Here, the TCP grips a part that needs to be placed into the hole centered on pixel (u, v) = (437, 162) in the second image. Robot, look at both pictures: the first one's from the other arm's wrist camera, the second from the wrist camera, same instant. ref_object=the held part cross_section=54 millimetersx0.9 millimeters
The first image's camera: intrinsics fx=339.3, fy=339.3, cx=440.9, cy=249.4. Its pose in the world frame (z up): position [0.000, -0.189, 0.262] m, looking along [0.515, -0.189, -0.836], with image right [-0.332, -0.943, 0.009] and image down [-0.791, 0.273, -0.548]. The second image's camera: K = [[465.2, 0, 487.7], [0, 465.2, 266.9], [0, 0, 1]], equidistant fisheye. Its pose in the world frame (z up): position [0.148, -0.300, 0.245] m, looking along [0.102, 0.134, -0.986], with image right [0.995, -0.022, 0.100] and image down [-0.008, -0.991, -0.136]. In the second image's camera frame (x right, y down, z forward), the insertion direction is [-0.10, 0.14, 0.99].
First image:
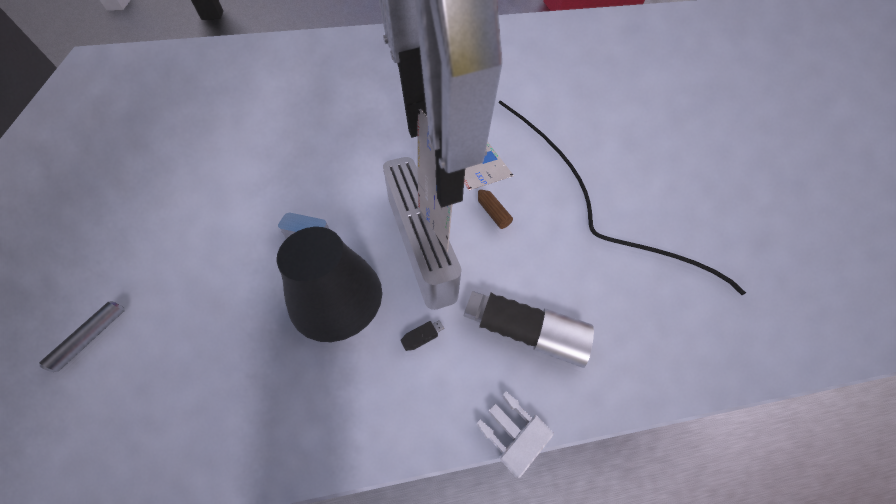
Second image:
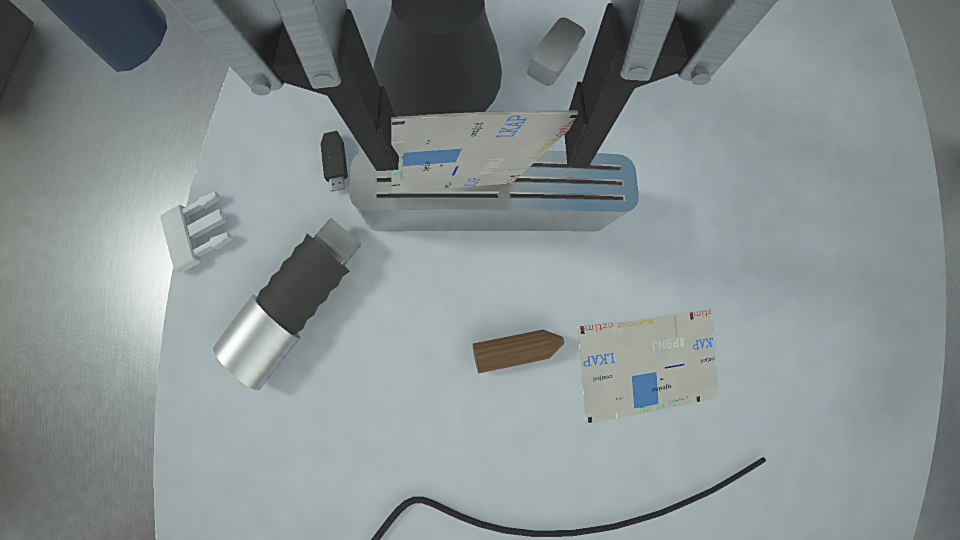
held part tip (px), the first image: (432, 227)
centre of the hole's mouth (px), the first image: (419, 241)

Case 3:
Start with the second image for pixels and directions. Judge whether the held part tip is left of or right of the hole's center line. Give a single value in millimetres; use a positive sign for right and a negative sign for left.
7

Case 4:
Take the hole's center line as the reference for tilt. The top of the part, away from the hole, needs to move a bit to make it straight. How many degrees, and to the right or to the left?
6° to the left
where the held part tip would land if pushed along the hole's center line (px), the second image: (452, 189)
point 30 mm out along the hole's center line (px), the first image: (417, 217)
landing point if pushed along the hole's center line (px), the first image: (432, 230)
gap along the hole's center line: 4 mm
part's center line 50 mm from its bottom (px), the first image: (434, 176)
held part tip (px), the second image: (452, 186)

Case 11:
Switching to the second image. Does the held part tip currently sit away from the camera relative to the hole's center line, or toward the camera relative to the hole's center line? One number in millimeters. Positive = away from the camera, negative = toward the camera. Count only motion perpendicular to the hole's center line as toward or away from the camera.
-13

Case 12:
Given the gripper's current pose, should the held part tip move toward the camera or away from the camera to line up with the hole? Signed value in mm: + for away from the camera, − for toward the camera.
13

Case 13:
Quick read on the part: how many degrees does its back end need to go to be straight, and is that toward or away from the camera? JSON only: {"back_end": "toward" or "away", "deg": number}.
{"back_end": "away", "deg": 4}

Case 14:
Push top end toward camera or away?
away
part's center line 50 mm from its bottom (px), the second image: (471, 152)

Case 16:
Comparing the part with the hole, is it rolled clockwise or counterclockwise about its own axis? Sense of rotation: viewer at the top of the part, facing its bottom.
counterclockwise
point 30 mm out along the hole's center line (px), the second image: (436, 136)

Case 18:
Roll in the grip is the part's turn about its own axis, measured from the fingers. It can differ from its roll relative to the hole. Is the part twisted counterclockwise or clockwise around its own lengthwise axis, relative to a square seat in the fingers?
counterclockwise
